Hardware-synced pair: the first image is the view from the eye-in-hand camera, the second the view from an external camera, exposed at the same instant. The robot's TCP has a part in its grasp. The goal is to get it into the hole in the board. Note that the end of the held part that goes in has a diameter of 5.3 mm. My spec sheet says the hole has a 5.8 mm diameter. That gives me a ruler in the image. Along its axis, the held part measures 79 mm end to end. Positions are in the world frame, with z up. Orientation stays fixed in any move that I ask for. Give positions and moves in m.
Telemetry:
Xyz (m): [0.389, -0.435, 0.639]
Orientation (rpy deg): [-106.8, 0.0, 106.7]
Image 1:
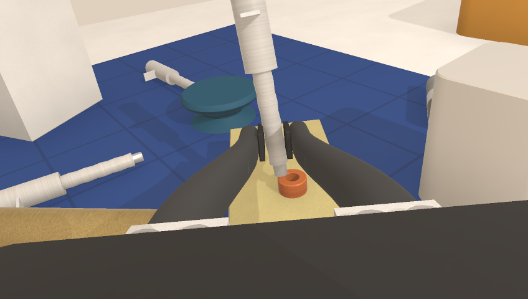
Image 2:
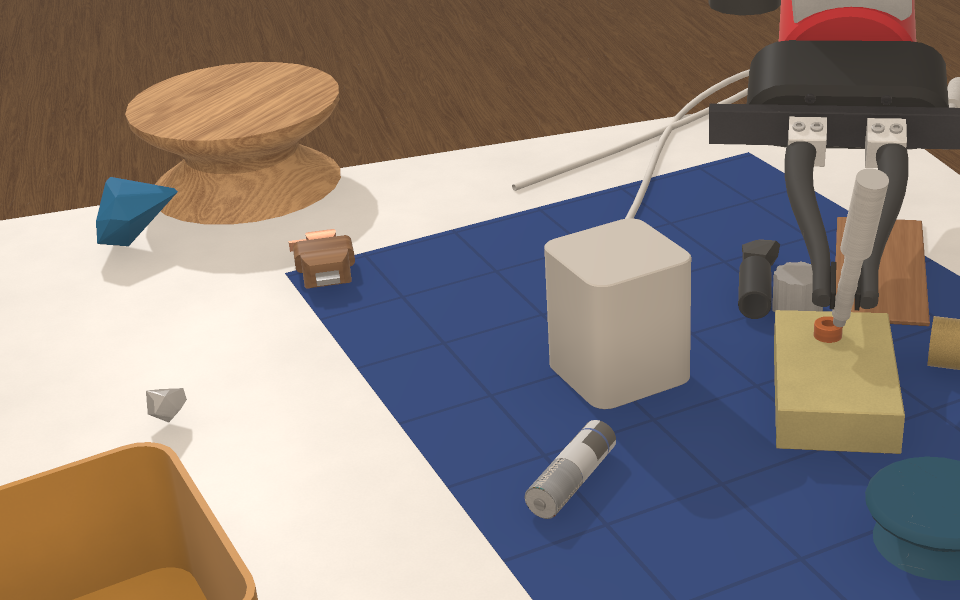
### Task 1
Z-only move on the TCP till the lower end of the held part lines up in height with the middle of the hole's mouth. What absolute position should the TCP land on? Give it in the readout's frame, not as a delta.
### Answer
[0.389, -0.435, 0.638]

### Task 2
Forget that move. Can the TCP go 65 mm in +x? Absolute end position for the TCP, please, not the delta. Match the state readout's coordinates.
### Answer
[0.454, -0.435, 0.639]
